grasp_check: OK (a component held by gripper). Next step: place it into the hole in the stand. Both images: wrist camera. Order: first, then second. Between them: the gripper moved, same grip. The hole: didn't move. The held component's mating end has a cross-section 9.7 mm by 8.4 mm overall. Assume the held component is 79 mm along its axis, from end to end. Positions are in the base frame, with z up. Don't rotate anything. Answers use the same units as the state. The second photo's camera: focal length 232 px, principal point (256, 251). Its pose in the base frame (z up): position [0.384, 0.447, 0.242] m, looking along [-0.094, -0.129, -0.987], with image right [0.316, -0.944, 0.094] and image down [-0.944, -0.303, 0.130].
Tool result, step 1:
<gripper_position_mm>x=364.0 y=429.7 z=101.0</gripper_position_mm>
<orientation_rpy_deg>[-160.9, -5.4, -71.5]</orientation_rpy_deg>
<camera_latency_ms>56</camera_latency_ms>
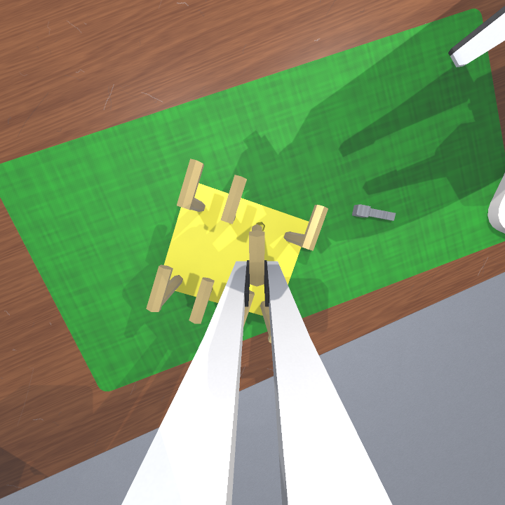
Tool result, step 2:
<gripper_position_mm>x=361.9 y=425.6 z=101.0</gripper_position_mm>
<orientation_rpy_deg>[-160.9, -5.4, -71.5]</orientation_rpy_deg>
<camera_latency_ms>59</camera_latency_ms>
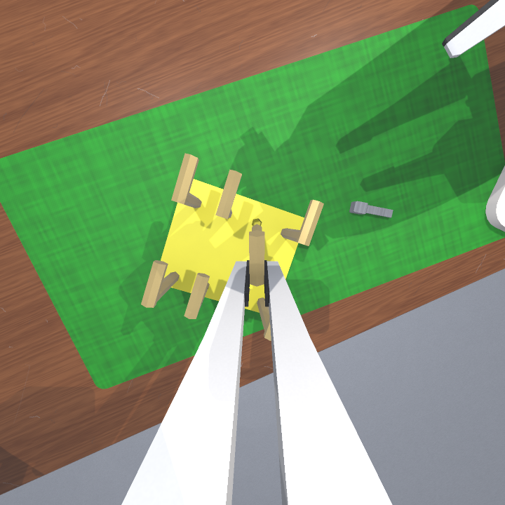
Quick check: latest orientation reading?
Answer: [-160.9, -5.4, -71.5]

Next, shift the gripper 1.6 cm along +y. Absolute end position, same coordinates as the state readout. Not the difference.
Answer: x=361.9 y=441.6 z=101.0
